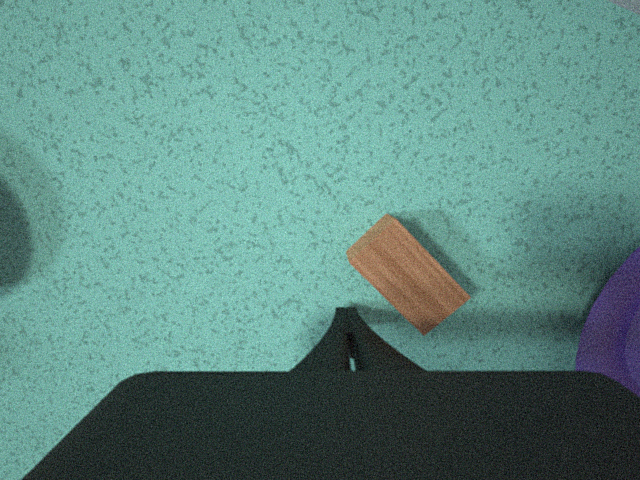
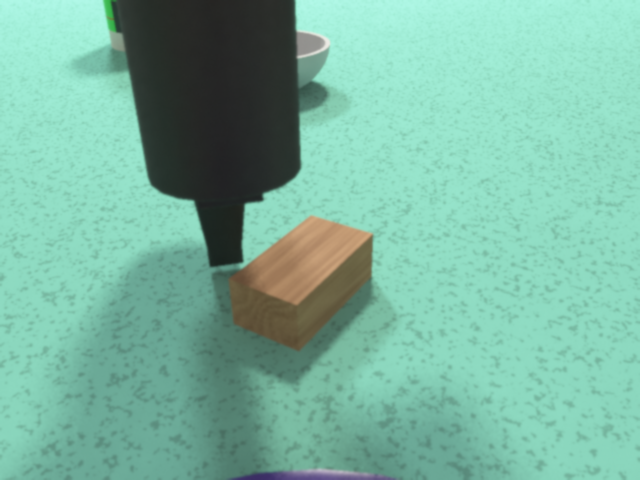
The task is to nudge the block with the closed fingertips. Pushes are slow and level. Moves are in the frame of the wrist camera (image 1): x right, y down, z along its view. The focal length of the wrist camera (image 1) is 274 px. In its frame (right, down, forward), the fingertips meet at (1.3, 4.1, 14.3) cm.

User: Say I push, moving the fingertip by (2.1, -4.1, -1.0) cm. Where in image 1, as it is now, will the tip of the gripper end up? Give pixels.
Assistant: (390, 240)

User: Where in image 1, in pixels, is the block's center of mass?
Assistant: (404, 273)

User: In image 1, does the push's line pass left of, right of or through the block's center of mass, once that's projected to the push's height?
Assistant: Left of it

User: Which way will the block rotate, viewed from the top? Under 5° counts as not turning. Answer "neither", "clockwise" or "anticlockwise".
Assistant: clockwise
